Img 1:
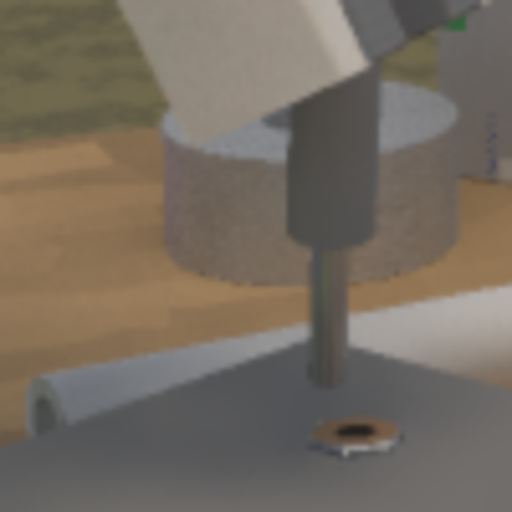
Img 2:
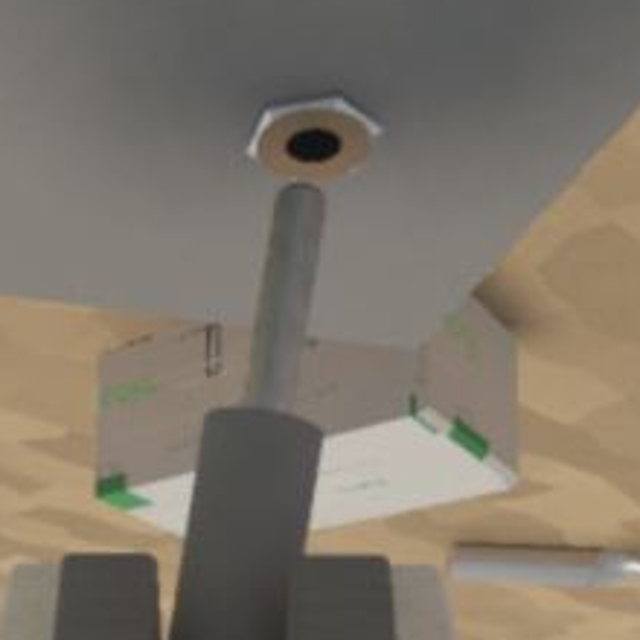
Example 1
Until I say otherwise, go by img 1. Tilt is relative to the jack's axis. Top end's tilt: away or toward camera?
toward
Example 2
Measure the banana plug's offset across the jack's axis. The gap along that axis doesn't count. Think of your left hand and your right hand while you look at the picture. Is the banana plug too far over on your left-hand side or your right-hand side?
It's too far over on the left-hand side.
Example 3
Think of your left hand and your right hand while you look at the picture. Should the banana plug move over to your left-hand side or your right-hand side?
It should move over to the right-hand side.
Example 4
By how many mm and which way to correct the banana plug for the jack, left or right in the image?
2.9 mm right
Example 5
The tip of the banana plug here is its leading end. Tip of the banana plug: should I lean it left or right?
Right.
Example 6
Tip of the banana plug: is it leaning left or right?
Left.
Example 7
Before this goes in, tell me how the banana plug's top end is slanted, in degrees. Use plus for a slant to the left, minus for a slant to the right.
-2°
